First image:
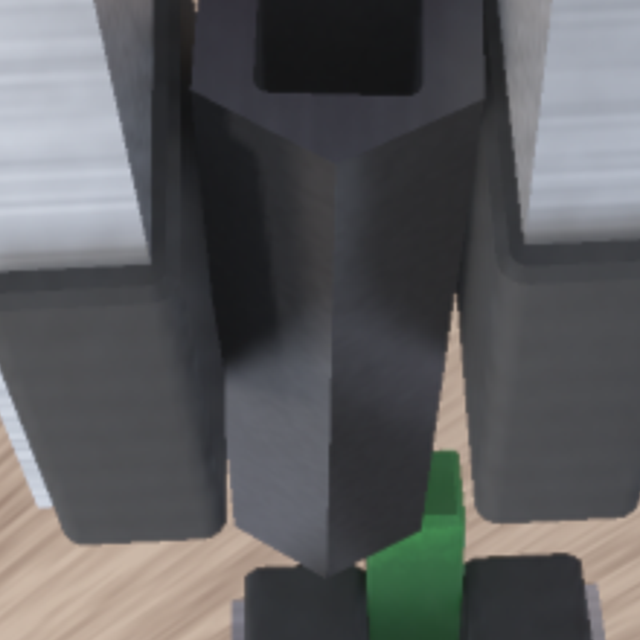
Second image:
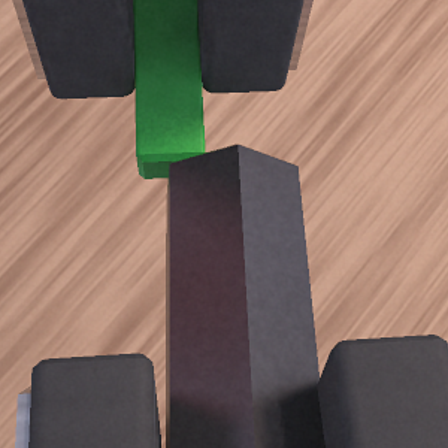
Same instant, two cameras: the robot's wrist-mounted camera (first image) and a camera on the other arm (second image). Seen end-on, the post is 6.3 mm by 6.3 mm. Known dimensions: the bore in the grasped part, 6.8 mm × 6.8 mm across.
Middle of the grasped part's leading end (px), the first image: [329, 481]
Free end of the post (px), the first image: [413, 483]
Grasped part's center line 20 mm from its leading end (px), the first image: [332, 321]
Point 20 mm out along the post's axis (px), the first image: [417, 257]
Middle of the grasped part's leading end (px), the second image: [230, 181]
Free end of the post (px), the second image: [171, 169]
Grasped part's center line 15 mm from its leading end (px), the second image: [237, 338]
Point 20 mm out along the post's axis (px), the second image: [179, 394]
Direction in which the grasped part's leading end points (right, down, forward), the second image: [-0.03, -0.80, 0.60]
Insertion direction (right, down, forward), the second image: [-0.05, -0.92, 0.39]
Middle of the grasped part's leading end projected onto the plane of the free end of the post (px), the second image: [229, 164]
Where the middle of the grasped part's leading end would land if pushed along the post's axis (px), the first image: [329, 497]

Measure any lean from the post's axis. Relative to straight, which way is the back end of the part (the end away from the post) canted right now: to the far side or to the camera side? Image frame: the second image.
Camera side

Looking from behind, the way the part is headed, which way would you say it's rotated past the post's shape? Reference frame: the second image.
Clockwise.

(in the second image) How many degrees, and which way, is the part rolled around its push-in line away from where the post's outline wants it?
4° clockwise.
